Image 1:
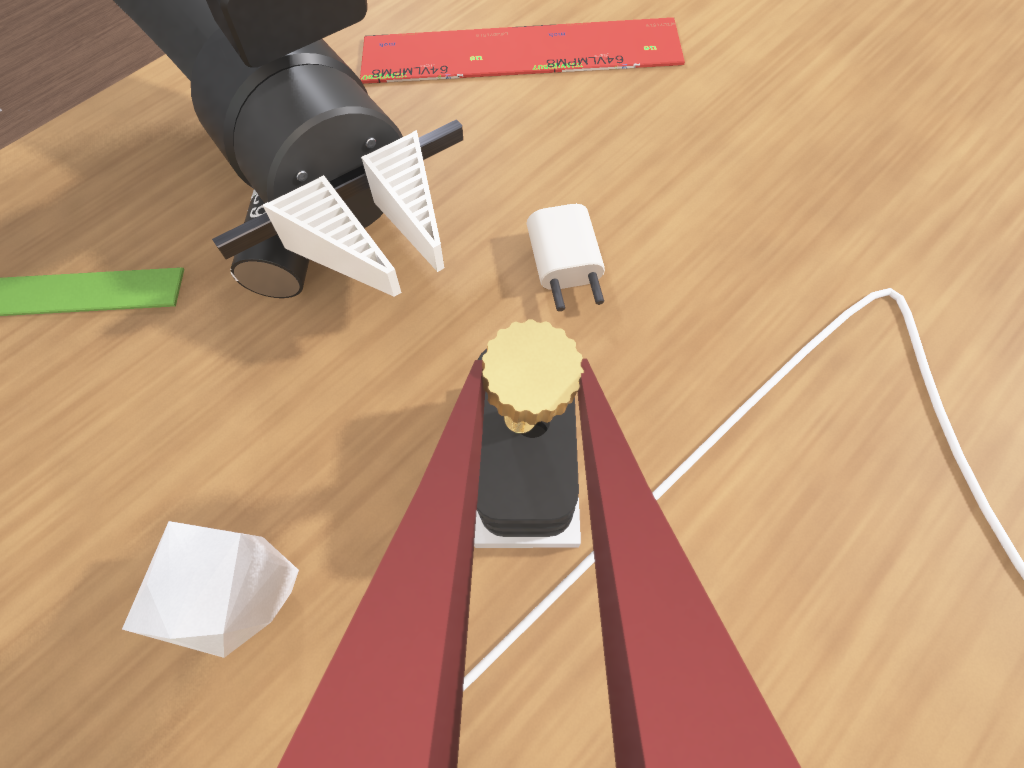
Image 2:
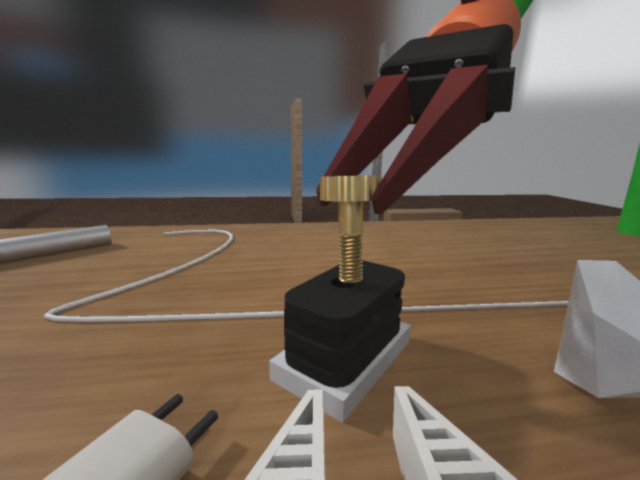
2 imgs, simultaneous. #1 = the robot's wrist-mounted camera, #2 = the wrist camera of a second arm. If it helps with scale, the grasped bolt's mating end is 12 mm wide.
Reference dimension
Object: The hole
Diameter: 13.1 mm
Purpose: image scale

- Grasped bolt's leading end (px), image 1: (520, 418)
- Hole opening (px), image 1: (532, 421)
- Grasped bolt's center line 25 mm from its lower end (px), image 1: (525, 395)
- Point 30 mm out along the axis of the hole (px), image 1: (531, 388)
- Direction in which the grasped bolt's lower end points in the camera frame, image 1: [-0.06, 0.35, 0.93]
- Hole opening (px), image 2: (343, 282)
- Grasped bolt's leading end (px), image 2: (350, 279)
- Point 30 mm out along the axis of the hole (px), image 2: (345, 225)
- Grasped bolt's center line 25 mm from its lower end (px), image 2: (350, 230)
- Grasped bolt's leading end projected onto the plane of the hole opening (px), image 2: (350, 284)
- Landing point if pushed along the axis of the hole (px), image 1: (520, 421)

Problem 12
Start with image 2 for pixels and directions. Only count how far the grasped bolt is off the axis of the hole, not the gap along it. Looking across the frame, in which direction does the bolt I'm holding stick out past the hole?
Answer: To the right.

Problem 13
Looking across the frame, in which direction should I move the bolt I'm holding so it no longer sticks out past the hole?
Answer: To the left.

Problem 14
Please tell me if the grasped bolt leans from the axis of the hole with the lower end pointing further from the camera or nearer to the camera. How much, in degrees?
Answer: 5.9° nearer

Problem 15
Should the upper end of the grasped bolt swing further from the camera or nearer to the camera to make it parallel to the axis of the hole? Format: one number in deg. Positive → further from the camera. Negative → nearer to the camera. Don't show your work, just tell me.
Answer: -5.9

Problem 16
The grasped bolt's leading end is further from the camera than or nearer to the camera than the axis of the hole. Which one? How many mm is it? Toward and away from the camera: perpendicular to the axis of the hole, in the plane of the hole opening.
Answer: 2.3 mm nearer

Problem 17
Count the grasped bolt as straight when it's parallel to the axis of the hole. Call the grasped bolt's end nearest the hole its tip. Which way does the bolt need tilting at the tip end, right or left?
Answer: Left

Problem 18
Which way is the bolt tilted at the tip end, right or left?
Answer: Right

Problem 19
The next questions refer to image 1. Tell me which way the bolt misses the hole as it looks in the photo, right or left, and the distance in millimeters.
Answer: Left, 4.4 millimeters
